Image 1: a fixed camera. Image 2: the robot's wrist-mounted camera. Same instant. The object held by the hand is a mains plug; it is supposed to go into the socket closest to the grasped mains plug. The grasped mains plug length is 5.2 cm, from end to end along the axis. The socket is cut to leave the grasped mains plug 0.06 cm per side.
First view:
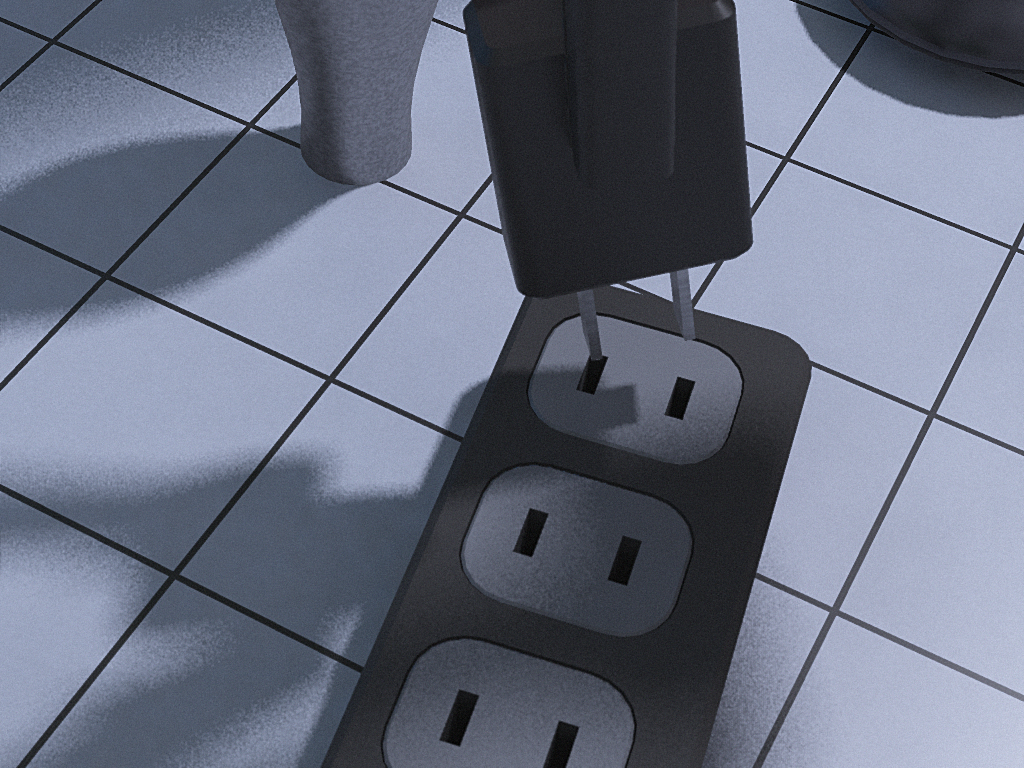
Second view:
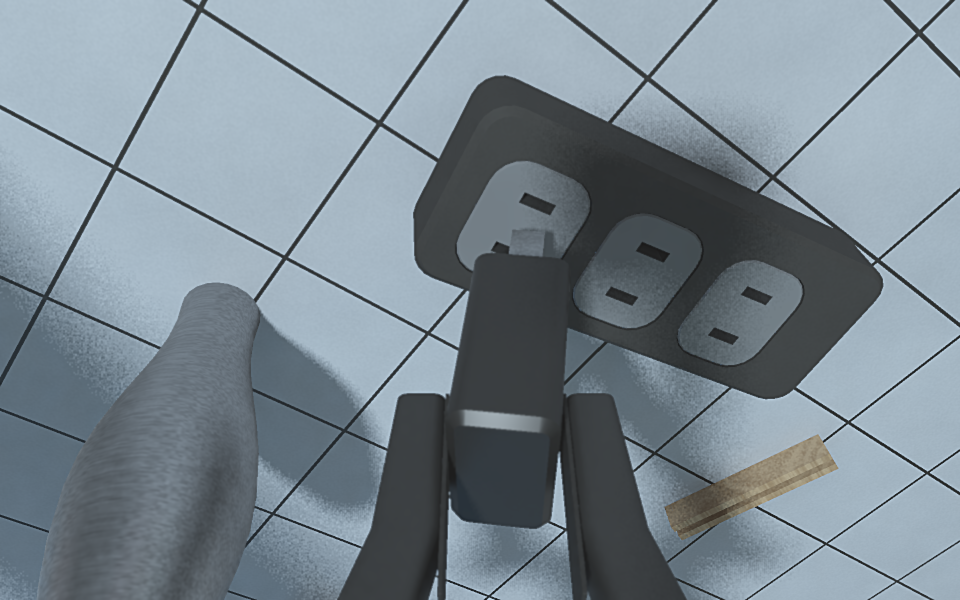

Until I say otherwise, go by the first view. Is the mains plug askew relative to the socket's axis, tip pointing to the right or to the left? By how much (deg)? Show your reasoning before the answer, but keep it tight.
Tip at x=639, y=337
20 mm back along its center line: x=623, y=217
If it were straight, that would be at x=657, y=233
The difference has a component of 36.5 px to the left
At about 7.86 px/mm, that's 36.5 / 7.86 = 4.6 mm
Its tail end leans asin(4.6 / 20) = 13° that way, so its tip points to the right
Final answer: 13° right
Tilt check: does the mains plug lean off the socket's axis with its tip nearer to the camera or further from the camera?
nearer
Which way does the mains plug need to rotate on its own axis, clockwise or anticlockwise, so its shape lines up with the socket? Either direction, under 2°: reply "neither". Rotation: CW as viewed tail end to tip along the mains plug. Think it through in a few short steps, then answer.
Across its tip, its midline runs from x=587, y=348 to x=690, y=326
Matched to the socket, that would run from x=588, y=332 to x=690, y=342
So it's rolled about 27° anticlockwise
Final answer: clockwise
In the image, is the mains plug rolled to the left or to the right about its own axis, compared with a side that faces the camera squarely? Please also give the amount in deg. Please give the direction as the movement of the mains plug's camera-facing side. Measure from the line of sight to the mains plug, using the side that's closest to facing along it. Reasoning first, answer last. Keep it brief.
Across its tip, its midline runs from x=587, y=348 to x=690, y=326
Square to the camera, that would run from x=586, y=344 to x=691, y=330
So it's rolled about 7° to the right
Final answer: 7° right
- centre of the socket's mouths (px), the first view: x=636, y=385
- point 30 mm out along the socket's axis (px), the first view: x=663, y=234
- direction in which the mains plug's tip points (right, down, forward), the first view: [0.14, 0.75, 0.64]
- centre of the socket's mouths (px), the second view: x=522, y=228
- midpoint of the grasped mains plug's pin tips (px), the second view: x=527, y=256
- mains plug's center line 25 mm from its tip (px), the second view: x=516, y=350
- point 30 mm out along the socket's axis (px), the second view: x=543, y=313
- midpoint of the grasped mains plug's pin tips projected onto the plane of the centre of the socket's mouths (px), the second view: x=521, y=231
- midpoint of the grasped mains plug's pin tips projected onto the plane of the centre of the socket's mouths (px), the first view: x=630, y=384
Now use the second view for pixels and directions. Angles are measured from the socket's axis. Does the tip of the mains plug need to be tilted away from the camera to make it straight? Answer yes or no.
yes
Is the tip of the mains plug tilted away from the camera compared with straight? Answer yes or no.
no
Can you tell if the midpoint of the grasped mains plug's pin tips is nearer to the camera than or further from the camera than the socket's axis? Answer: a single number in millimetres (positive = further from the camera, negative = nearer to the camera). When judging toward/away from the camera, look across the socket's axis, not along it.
+0.6
